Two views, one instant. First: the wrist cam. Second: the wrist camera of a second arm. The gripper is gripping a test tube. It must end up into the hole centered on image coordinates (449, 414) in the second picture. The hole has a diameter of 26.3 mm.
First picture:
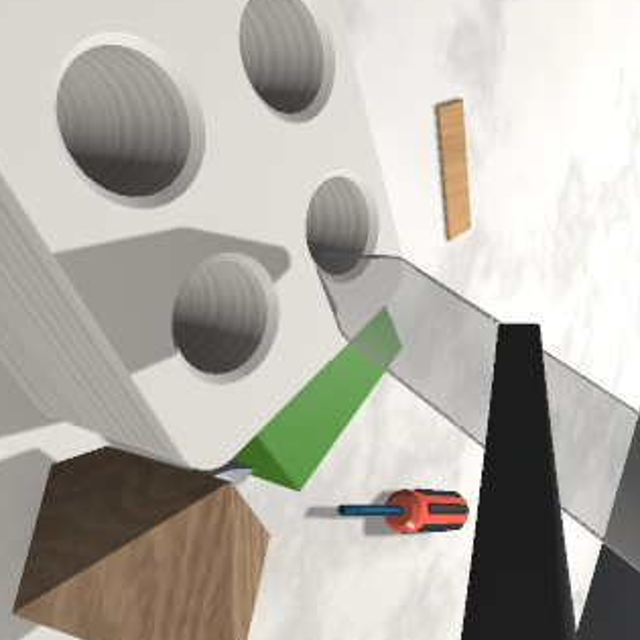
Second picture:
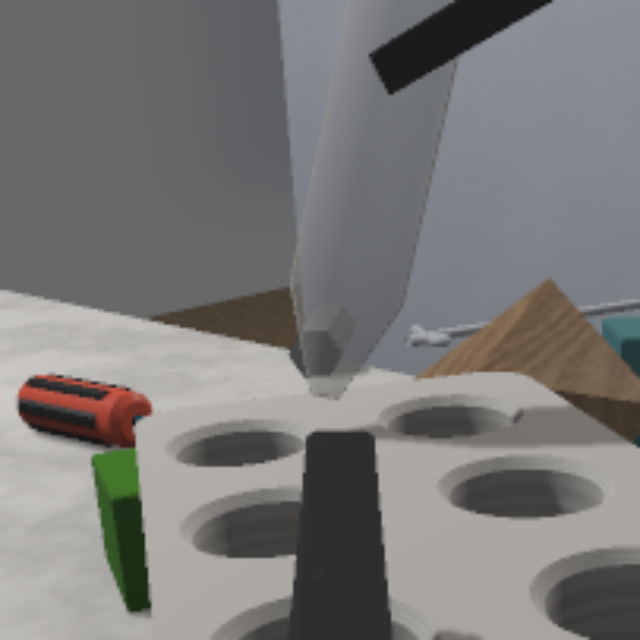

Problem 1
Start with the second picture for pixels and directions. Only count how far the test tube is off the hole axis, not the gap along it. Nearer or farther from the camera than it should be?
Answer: nearer
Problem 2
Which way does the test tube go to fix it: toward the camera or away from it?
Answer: Away from the camera, 6 mm.
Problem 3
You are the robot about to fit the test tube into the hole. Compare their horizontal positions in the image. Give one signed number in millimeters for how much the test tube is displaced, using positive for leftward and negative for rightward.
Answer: +26 mm
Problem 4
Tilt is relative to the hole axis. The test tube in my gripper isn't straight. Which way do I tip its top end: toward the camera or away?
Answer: Toward the camera.
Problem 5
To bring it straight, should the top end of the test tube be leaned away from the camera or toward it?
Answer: Lean it 14 degrees toward the camera.
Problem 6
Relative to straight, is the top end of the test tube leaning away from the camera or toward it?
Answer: It leans 14 degrees away from the camera.
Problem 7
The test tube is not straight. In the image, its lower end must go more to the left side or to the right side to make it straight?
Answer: right
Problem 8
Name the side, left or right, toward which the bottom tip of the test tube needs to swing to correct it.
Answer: right
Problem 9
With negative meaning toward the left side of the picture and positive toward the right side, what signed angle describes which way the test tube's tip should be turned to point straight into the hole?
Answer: +16°
